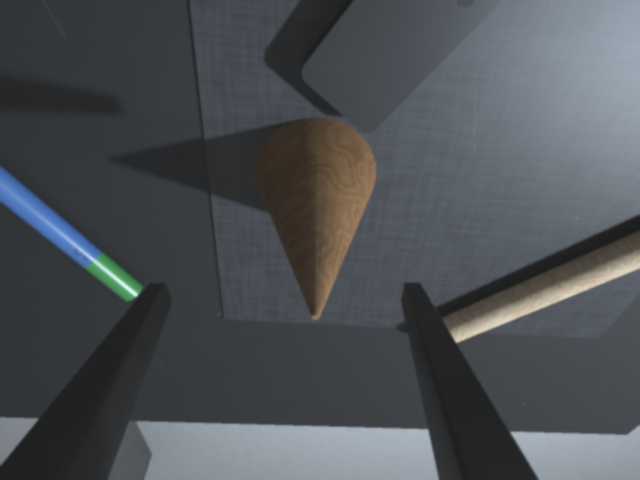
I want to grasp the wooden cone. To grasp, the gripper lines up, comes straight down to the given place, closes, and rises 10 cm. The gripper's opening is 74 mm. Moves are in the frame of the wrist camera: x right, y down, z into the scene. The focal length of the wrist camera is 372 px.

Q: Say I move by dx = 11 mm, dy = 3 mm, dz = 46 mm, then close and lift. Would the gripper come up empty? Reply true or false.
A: false

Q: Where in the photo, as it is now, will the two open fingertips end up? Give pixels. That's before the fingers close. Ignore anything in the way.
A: (236, 284) and (404, 284)

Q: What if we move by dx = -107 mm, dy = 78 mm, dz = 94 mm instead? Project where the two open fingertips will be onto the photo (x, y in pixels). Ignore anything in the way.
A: (48, 407) and (178, 406)

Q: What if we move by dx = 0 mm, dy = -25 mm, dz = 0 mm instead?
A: (169, 214) and (402, 213)

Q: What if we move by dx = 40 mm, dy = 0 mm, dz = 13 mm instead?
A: (297, 286) and (507, 286)

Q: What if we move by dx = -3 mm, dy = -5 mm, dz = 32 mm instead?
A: (193, 268) and (376, 268)
